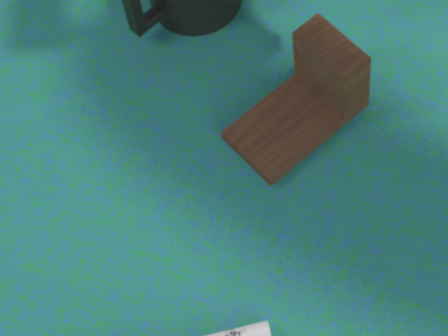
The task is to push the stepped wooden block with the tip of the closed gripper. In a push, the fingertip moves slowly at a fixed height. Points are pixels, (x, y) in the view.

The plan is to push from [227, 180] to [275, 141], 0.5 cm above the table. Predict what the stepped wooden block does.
It slides along with almost no turn.
